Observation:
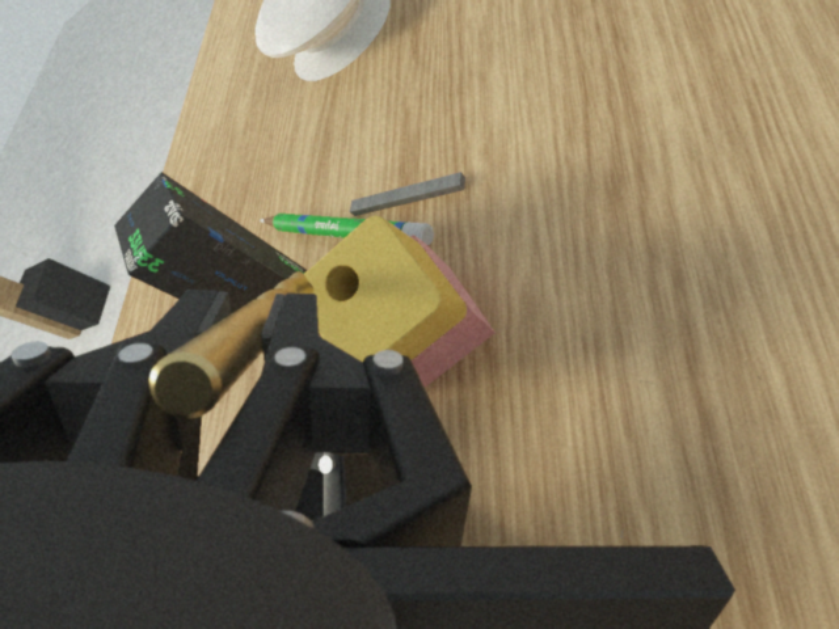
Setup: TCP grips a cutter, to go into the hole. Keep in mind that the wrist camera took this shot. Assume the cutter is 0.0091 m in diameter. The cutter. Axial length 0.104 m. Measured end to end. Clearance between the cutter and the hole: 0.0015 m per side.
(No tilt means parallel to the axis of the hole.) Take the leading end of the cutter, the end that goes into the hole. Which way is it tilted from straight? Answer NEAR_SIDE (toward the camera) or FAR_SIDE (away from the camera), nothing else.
FAR_SIDE
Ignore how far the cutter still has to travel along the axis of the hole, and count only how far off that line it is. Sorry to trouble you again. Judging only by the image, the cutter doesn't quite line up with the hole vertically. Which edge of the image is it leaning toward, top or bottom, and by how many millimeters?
Bottom, 4.0 mm
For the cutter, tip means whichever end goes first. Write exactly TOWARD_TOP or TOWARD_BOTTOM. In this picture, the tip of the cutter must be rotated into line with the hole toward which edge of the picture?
TOWARD_BOTTOM
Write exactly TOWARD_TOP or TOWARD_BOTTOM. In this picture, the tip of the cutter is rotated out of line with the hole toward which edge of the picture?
TOWARD_TOP
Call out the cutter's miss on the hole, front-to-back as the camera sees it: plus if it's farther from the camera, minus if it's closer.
+10.9 mm
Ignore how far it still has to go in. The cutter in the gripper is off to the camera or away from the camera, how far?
Away from the camera, 10.9 mm.
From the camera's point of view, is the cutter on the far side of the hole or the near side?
The far side
